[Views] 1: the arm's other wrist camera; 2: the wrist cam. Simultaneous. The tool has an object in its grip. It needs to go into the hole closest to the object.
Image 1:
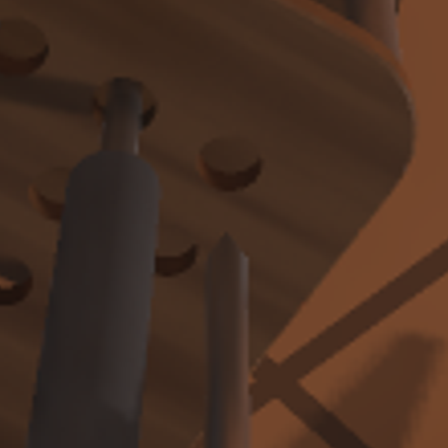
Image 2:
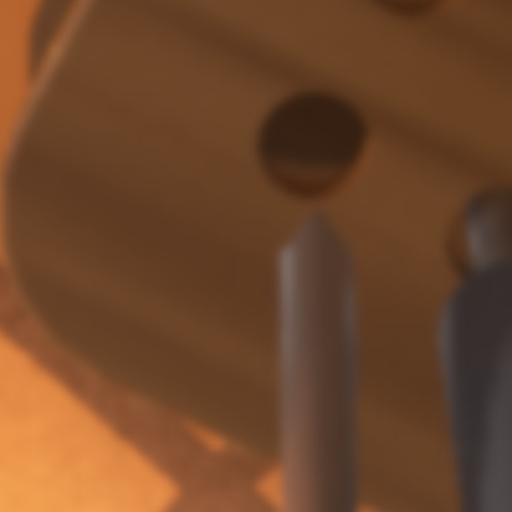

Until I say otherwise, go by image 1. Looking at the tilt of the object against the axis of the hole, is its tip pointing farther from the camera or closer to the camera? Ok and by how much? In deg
8° farther
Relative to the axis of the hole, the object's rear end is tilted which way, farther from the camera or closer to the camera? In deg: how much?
8° closer
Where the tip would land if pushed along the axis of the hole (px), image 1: x=228, y=164
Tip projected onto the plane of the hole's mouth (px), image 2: x=315, y=143
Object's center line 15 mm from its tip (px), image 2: x=319, y=364
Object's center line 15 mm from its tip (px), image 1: x=226, y=322
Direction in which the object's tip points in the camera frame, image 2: [0.00, -0.30, 0.95]
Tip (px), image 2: x=318, y=213
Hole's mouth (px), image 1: x=229, y=163
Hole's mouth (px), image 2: x=313, y=145
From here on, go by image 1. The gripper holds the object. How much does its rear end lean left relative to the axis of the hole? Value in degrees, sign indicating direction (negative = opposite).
-1
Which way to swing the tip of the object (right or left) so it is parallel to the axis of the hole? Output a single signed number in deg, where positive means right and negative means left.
1
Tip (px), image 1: x=226, y=235
